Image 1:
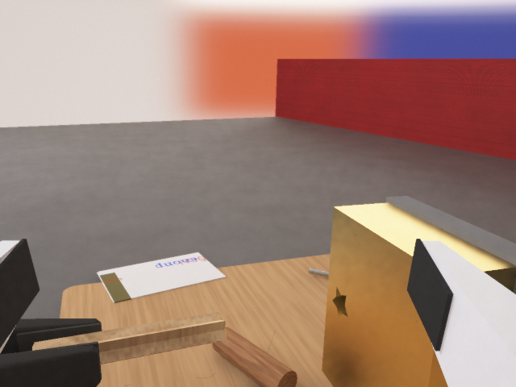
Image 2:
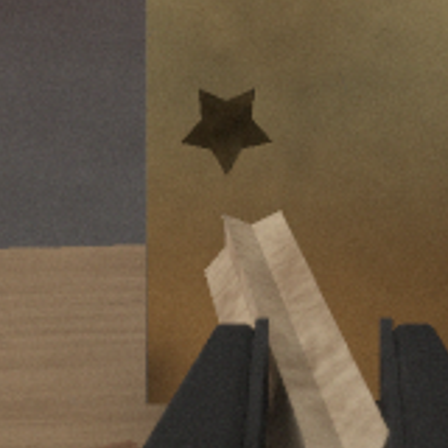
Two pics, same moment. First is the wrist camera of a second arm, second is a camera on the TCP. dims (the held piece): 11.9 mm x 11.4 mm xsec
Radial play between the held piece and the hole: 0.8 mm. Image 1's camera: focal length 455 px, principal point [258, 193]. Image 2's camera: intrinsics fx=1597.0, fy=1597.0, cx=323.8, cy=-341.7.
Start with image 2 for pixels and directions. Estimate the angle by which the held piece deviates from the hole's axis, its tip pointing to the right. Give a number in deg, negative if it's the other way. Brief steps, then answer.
Tip at [251, 251]
50 mm back along its center line: [312, 409]
If it were straight, that would be at [249, 435]
The difference has a component of 62.2 px to the right
At about 10.4 px/mm, that's 62.2 / 10.4 = 6.0 mm
Its tail end leans asin(6.0 / 50) = 7° that way, so its tip points to the left
Final answer: -7

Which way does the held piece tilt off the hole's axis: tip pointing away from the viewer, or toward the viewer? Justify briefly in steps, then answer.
Tip at [251, 251]
50 mm back along its center line: [312, 409]
If it were straight, that would be at [249, 435]
The difference has a component of 25.7 px toward the viewer
At about 10.49 px/mm, that's 25.7 / 10.49 = 2.4 mm
Its tail end leans asin(2.4 / 50) = 3° that way, so its tip points away from the viewer
Final answer: away
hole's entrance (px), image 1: [340, 303]
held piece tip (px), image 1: [222, 327]
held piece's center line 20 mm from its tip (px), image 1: [174, 336]
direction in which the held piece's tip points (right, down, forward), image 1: [0.91, -0.05, 0.42]
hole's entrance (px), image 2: [226, 127]
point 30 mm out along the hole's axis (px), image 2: [222, 185]
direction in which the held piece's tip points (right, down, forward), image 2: [-0.16, 0.06, 0.98]
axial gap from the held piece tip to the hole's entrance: 55.2 mm
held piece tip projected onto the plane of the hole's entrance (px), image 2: [252, 130]
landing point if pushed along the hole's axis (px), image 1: [344, 309]

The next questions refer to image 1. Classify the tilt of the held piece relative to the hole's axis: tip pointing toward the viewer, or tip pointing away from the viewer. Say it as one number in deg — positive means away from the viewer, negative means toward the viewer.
7

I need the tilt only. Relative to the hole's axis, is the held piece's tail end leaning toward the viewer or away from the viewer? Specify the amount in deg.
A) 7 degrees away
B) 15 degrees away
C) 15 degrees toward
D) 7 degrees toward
D

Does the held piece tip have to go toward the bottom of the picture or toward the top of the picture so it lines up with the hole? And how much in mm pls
up, 2.6 mm

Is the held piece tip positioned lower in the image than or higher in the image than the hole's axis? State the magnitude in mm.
lower, 2.6 mm
